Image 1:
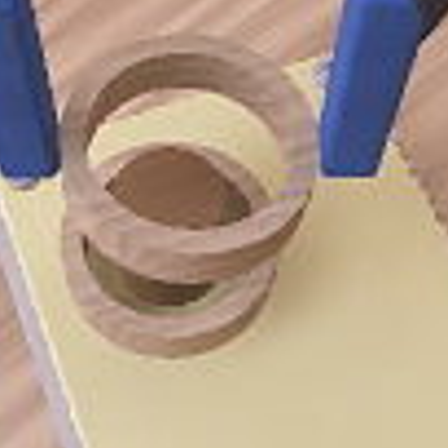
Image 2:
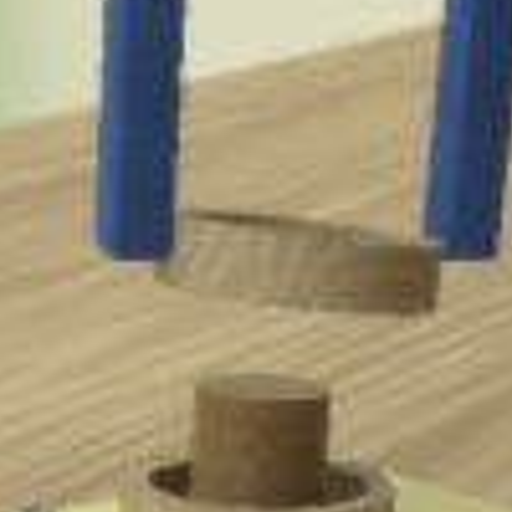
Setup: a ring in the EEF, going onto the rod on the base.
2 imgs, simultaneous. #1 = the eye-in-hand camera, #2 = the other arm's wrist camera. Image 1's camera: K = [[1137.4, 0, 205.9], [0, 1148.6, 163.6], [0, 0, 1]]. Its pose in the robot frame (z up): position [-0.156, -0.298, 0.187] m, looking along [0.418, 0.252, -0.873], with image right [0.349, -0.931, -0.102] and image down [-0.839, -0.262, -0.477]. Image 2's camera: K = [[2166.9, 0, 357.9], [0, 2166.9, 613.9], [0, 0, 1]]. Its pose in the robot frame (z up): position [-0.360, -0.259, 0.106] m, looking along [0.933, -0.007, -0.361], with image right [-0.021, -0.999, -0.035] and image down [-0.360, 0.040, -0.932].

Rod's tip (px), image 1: x=168, y=195
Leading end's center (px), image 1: x=186, y=170
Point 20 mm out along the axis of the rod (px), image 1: x=165, y=123
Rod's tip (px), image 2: x=262, y=386
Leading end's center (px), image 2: x=295, y=294
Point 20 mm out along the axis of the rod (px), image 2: x=269, y=229
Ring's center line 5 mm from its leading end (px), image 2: x=299, y=255
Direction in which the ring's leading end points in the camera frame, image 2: [-0.12, 0.97, 0.23]
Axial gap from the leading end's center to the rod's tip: 12 mm
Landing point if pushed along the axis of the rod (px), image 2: x=291, y=389
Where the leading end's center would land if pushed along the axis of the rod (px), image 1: x=186, y=212
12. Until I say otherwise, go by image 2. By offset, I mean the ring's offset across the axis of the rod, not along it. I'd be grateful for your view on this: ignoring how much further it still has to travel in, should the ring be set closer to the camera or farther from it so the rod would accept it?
farther
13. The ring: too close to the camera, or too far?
Too close
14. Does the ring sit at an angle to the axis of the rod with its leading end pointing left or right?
Left
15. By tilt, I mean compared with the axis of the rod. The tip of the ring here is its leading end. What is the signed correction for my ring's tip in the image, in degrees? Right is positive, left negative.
4°
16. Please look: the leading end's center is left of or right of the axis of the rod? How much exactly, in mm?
Right, 4 mm
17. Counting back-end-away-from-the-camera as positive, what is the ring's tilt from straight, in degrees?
3 degrees
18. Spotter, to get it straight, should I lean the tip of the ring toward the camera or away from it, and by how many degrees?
Away from the camera, 3°
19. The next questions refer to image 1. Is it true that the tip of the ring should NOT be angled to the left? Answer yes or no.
yes
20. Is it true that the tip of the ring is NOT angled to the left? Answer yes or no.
no
